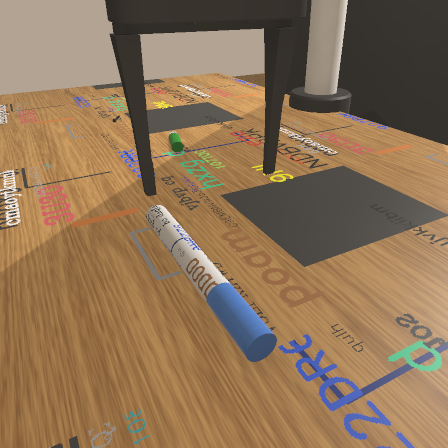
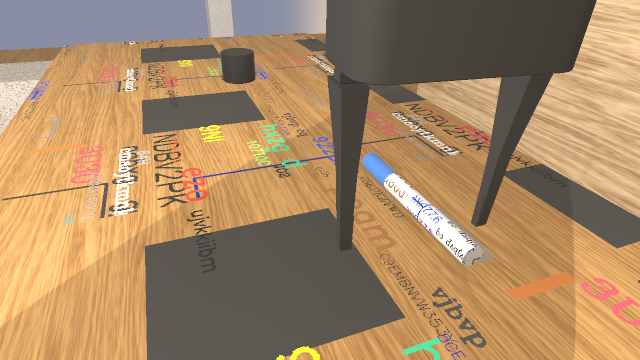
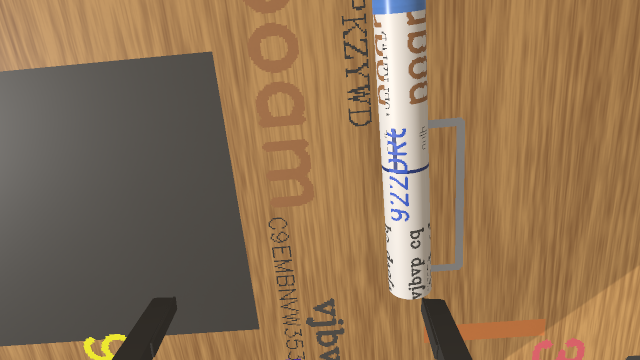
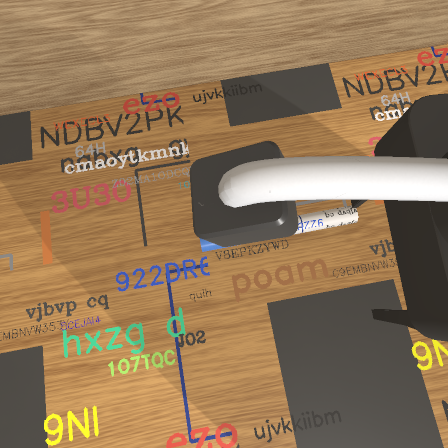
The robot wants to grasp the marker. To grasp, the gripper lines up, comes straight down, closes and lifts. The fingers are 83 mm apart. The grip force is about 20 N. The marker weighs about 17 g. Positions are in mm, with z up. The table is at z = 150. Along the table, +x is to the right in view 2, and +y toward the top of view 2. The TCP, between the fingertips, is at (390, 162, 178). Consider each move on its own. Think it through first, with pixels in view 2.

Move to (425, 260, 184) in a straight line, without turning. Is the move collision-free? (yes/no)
Path of the gripper's tip: (414, 235) to (434, 155)
Height above the table: 28 mm to 34 mm
Nothing is in the way.
Answer: yes

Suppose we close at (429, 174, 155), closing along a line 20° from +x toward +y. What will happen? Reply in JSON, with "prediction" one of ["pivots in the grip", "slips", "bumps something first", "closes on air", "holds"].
Open fingertips: (410, 267) and (513, 239)
Their height above the table: 5 mm
Way in: clear.
The fingers overlap it by 11 mm from their tips.
Width at the pads: 15 mm
Once gripped, the pads press on it head-on.
Weight: about 17 g
Center of mass: (411, 199), 63 mm horizontally from the middle of where it's gripped
The pads can hold that.
Answer: {"prediction": "holds"}

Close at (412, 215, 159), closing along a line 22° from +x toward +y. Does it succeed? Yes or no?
Open fingertips: (377, 223) and (470, 201)
Their height above the table: 9 mm
Way in: clear.
The fingers overlap it by 8 mm from their tips.
Width at the pads: 15 mm
Once gripped, the pads press on it about 5° from head-on.
Weight: about 17 g
Center of mass: (411, 199), 19 mm horizontally from the middle of where it's gripped
The pads can hold that.
Answer: Yes

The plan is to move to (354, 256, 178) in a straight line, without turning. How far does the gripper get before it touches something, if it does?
Path of the gripper's tip: (414, 235) to (346, 161)
Height above the table: 28 mm to 28 mm
Nothing is in the way.
Answer: All the way

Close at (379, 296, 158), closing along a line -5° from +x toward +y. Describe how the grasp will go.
Open fingertips: (324, 158) and (415, 164)
Their height above the table: 8 mm
Way in: clear.
The fingers overlap it by 9 mm from their tips.
They meet a corner or a slope.
That's too steep for friction to hold.
Answer: It slips out as the fingers close.

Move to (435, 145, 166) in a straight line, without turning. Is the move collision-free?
Path of the gripper's tip: (414, 235) to (493, 271)
Height above the table: 28 mm to 16 mm
Nothing is in the way.
Answer: Yes
